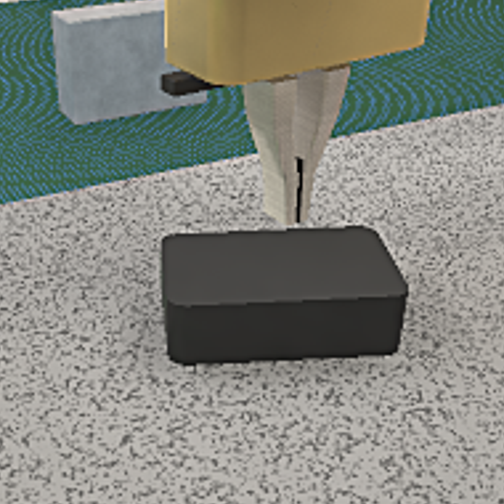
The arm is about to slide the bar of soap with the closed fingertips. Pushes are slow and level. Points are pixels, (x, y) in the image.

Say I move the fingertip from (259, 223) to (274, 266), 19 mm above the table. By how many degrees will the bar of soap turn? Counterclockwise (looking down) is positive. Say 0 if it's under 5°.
0
